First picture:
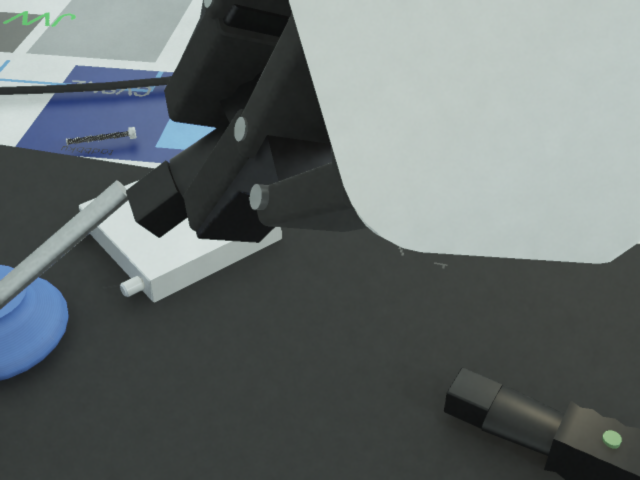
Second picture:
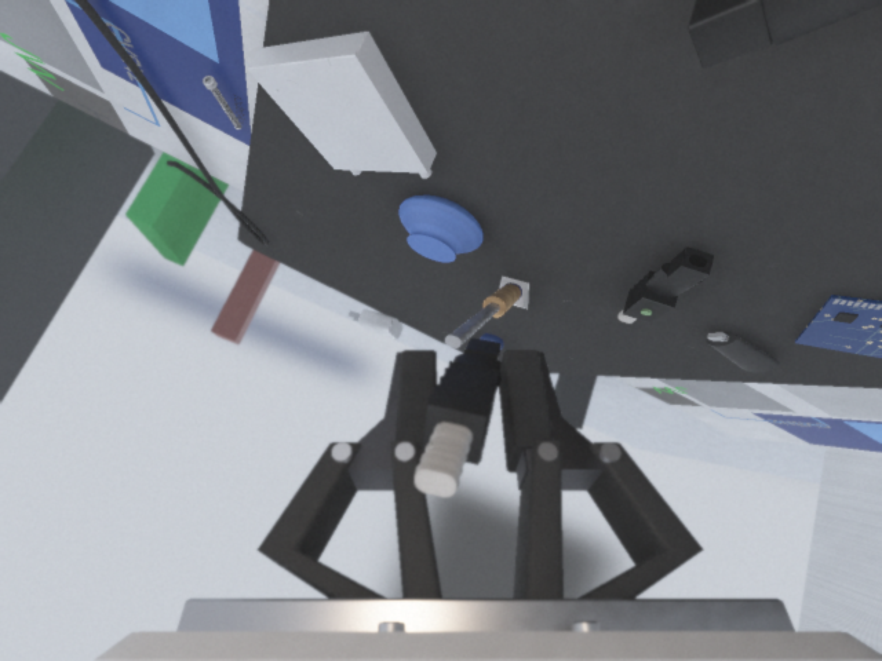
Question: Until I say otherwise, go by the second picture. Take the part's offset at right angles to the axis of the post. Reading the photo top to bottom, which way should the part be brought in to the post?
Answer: Toward the top
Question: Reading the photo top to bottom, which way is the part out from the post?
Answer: Toward the bottom
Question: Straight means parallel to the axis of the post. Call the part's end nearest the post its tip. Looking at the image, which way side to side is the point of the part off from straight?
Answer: Left
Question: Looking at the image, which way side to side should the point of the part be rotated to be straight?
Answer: Right
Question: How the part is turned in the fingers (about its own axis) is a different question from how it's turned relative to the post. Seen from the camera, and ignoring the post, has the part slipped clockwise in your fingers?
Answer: Yes
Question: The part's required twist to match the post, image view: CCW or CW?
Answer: CW
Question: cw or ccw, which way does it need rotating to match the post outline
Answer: cw
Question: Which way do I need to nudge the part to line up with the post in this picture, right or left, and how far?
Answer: Left, 12 mm
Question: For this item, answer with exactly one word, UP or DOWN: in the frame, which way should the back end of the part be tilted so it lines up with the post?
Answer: UP
